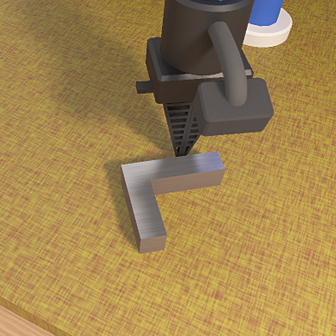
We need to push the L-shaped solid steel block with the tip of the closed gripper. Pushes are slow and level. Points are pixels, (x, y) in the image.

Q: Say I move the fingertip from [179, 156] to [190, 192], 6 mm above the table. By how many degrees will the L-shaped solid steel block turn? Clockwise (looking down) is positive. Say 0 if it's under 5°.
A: 26
